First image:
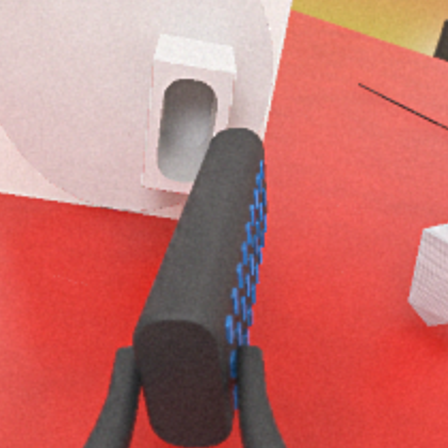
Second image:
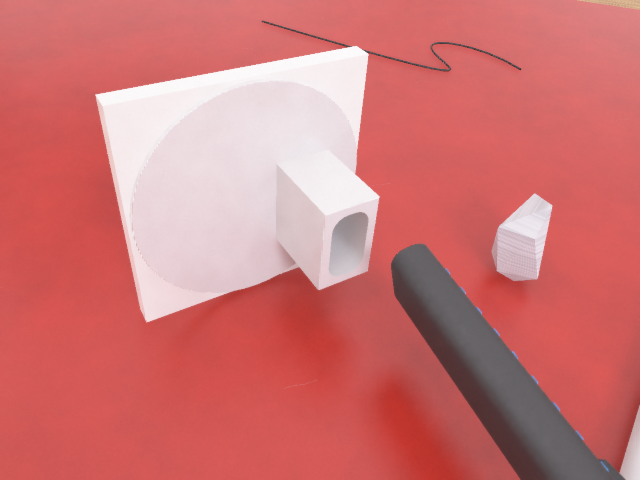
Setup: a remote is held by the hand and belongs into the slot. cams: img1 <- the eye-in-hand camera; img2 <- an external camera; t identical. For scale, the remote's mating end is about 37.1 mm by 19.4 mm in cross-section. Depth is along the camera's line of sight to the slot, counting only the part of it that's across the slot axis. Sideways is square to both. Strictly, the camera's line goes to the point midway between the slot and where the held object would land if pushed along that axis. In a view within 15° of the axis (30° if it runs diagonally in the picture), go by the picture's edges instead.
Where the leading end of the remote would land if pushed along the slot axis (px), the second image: (381, 242)
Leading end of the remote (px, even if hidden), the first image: (239, 180)

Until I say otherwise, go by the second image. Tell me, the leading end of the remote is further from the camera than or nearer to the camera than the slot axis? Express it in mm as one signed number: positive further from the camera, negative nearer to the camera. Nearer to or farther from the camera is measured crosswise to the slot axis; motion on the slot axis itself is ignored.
+17.5
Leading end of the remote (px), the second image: (409, 270)
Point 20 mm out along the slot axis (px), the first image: (185, 150)
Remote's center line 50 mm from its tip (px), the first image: (222, 242)
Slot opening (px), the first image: (186, 133)
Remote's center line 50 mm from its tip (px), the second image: (469, 351)
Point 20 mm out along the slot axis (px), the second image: (372, 271)
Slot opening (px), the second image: (348, 245)

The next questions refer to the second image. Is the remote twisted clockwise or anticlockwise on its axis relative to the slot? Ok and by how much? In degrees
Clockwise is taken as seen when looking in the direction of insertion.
Anticlockwise, 15°

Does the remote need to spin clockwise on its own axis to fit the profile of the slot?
Yes
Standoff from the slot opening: 22.9 mm
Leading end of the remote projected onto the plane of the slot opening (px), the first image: (236, 158)

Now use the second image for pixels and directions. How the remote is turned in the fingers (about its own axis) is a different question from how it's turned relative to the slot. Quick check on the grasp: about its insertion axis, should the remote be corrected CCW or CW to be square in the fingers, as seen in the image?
CW

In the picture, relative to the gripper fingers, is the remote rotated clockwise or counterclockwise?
It's rotated counterclockwise.
